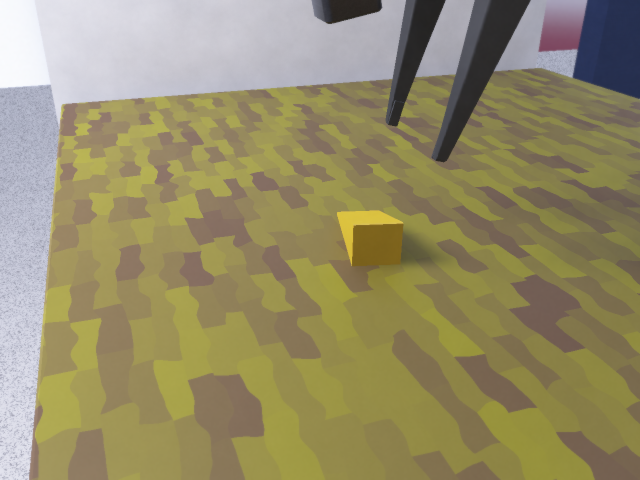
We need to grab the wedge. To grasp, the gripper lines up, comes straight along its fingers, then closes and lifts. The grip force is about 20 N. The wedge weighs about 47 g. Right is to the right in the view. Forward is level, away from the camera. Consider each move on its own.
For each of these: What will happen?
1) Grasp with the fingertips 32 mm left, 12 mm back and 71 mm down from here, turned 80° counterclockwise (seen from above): It's held firmly, and lifts cleanly.
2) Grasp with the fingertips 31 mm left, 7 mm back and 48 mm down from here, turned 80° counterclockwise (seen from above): The fingers miss it, and close on air.
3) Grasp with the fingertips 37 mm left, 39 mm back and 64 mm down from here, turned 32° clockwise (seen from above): A finger hits the wedge on the way in.
